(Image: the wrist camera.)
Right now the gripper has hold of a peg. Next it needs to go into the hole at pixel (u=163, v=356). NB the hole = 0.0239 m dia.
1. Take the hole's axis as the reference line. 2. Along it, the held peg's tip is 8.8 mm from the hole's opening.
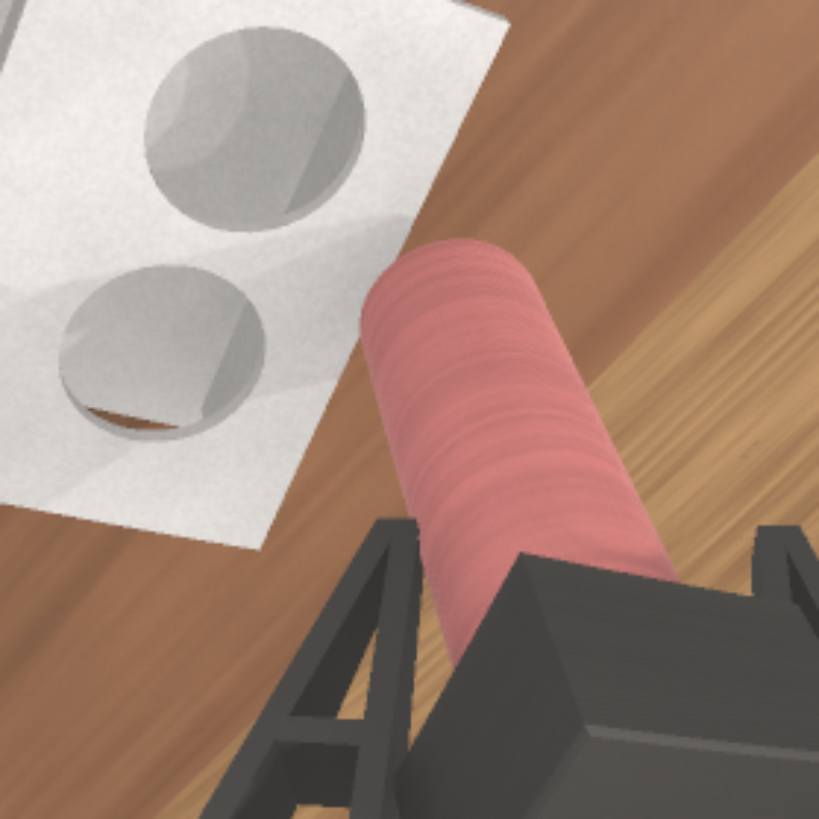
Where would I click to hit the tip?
(450, 320)
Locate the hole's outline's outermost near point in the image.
(125, 273)
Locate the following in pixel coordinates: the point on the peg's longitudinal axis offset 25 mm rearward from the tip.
(500, 454)
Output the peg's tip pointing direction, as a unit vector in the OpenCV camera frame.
[-0.27, -0.48, 0.83]
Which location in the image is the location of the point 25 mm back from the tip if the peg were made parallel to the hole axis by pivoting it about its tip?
(526, 455)
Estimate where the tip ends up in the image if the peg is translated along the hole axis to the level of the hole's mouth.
(428, 280)
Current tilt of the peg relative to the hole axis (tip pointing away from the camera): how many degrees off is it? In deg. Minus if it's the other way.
3
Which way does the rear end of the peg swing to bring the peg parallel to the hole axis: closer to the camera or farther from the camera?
Farther
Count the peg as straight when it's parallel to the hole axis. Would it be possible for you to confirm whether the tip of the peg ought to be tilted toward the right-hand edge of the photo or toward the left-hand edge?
It ought to be tilted toward the left-hand edge.
